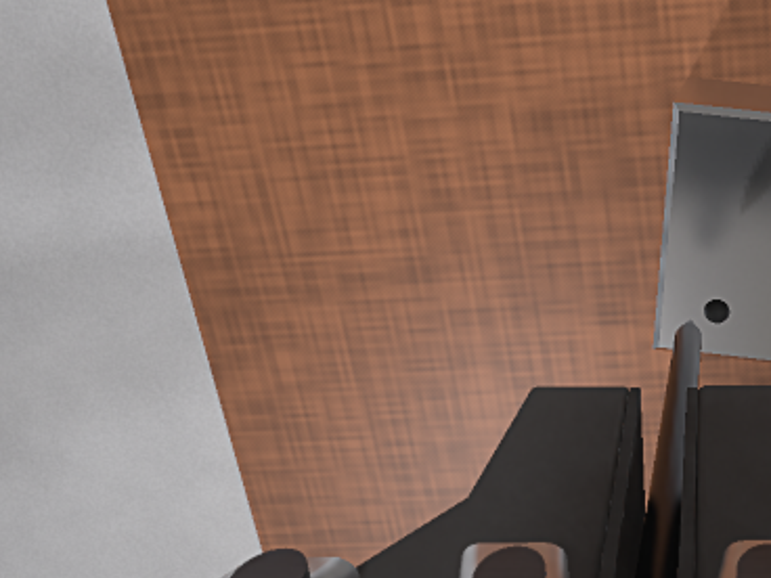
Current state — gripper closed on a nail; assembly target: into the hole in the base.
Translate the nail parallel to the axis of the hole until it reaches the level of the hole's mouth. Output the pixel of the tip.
x=698, y=281

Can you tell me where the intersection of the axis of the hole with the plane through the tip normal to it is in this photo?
x=710, y=354

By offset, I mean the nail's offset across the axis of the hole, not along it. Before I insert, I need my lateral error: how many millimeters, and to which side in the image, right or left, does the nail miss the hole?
4.0 mm, left

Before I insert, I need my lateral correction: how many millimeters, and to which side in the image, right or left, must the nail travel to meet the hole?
4.0 mm, right

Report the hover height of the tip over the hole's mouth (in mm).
15.0 mm

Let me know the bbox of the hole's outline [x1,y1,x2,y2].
[703, 299, 729, 323]

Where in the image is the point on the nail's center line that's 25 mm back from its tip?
x=680, y=399

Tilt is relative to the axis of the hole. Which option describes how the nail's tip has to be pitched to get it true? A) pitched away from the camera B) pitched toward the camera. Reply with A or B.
B

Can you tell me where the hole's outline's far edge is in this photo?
x=714, y=323

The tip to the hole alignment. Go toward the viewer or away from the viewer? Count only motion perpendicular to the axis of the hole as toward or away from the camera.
Away

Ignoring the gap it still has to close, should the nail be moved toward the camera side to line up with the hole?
No

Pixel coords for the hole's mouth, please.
x=716, y=311

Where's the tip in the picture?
x=690, y=321

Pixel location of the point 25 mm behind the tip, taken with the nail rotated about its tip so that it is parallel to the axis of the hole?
x=672, y=412

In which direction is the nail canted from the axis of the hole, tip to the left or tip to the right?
Left

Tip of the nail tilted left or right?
Left
